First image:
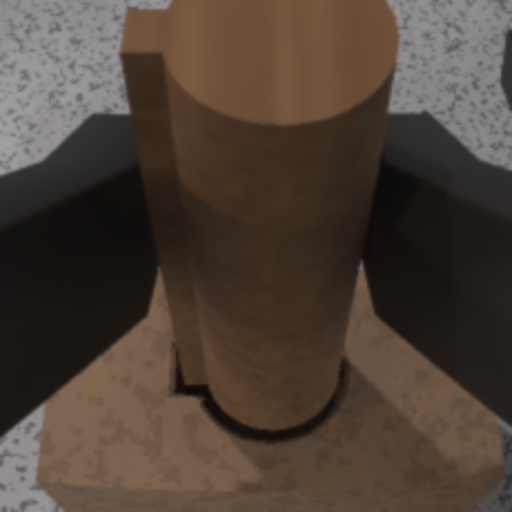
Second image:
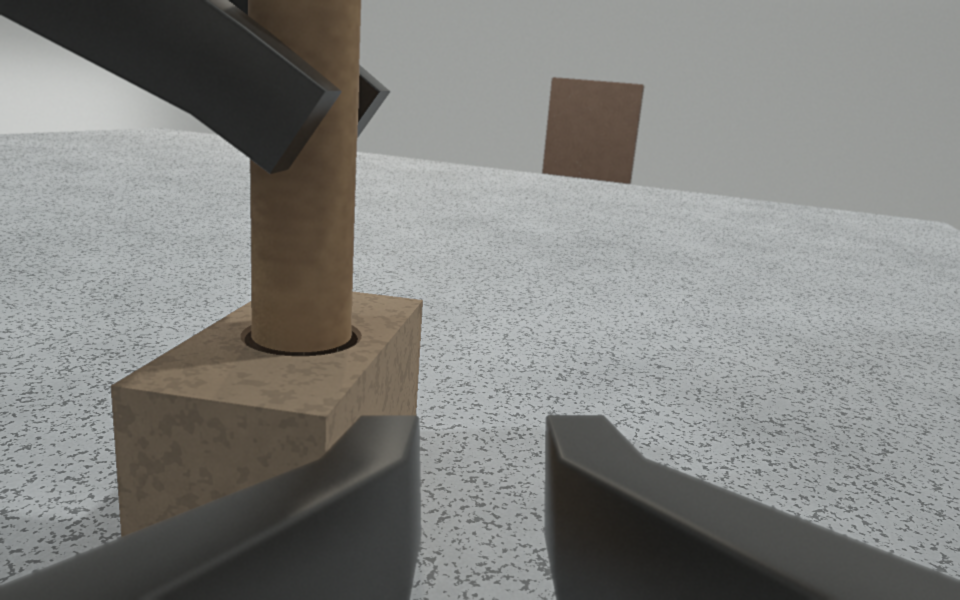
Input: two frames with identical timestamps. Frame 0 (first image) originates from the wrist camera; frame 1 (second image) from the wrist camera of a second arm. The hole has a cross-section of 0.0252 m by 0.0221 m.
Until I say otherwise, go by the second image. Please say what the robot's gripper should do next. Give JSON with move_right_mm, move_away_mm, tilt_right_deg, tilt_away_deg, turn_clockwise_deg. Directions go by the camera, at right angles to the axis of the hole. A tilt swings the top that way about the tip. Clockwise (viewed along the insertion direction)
{"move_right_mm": 0.0, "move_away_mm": 0.3, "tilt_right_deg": 0, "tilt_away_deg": 0, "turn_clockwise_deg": 0}
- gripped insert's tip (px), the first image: (272, 369)
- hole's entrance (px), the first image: (270, 370)
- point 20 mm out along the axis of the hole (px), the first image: (271, 313)
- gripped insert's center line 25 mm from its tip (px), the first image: (274, 295)
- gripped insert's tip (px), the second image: (302, 334)
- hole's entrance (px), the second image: (302, 334)
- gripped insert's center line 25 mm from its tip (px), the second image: (303, 211)
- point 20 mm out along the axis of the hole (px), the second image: (303, 237)
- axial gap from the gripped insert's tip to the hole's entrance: 0.2 mm
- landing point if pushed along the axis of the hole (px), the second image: (302, 335)
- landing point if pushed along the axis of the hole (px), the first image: (272, 369)
